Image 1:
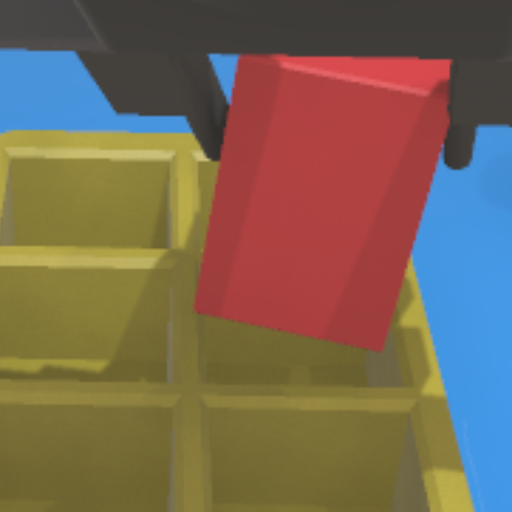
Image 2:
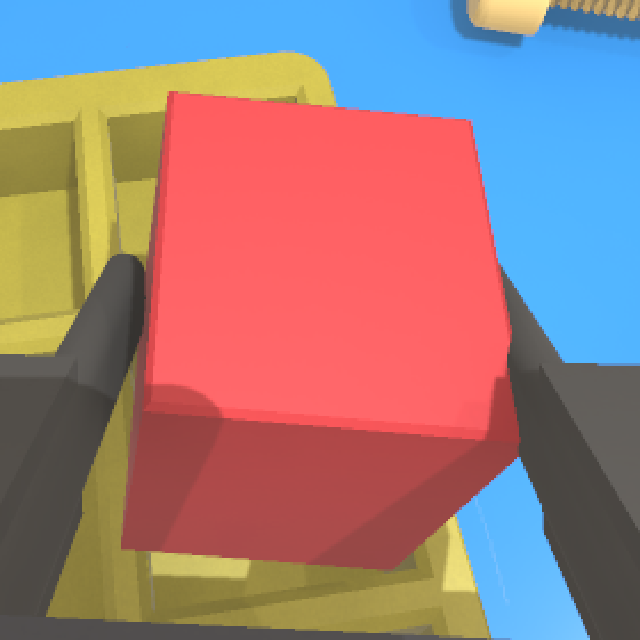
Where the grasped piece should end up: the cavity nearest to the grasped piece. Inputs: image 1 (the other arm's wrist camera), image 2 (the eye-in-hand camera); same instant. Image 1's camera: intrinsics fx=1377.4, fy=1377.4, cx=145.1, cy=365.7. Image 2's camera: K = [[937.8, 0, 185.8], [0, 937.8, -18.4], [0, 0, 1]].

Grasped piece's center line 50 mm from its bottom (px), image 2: (308, 294)
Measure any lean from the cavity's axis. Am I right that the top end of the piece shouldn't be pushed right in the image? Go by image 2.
Yes
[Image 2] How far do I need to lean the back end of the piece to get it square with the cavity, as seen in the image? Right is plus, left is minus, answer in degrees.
-5.2°
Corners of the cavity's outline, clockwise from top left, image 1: (202, 263), (380, 267), (405, 382), (207, 378)
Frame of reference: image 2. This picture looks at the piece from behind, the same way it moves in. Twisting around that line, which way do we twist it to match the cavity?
Counterclockwise.
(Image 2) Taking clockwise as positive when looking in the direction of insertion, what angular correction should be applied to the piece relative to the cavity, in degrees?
-10.6°
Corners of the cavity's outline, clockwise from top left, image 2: (127, 337), (352, 306), (419, 566), (152, 609)
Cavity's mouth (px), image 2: (262, 442)
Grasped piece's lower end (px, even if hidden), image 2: (256, 418)
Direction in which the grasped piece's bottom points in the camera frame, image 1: [-0.12, 0.77, 0.63]
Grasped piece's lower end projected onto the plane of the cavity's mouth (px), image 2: (253, 437)
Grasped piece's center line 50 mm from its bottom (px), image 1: (340, 94)
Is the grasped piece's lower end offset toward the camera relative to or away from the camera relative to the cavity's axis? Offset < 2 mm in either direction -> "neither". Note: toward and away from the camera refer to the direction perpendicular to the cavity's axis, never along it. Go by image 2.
neither
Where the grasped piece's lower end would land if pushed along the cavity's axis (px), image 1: (292, 316)
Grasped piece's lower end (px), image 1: (296, 281)
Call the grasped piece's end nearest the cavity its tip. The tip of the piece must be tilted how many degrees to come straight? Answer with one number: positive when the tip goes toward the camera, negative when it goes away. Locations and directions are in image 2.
-2.3°
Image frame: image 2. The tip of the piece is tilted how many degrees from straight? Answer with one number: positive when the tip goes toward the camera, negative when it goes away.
+2.3°
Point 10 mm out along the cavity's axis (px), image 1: (302, 286)
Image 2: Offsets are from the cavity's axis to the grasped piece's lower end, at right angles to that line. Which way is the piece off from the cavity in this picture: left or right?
left
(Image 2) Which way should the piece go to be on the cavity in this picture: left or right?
right
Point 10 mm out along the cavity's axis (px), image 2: (265, 425)
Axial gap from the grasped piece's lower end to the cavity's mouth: 10.8 mm
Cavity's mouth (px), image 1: (298, 319)
